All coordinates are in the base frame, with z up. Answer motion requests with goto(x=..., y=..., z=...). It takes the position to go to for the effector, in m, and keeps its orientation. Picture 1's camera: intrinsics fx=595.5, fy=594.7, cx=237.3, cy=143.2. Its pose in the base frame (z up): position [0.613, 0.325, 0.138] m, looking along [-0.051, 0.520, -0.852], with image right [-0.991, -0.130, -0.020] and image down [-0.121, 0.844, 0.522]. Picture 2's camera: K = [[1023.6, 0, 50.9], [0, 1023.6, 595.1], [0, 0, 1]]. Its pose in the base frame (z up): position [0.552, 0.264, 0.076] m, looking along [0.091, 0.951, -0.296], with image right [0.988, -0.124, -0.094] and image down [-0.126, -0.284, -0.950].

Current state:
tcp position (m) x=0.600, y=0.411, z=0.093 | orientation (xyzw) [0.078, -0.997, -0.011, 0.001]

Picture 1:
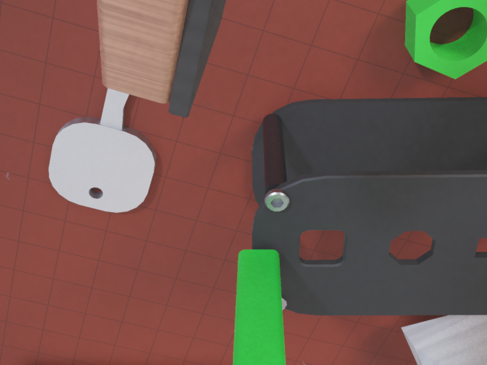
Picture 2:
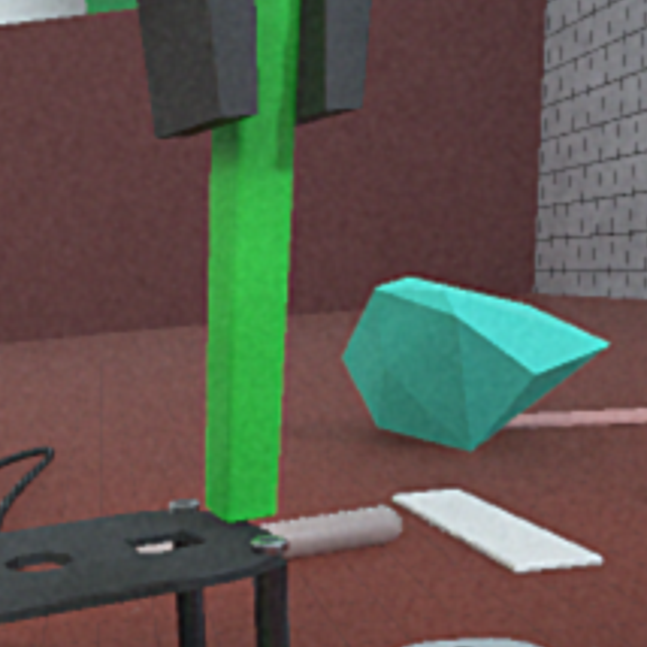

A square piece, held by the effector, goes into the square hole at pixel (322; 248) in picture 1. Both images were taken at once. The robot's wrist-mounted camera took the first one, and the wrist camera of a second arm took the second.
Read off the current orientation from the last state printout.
[0.078, -0.997, -0.011, 0.001]
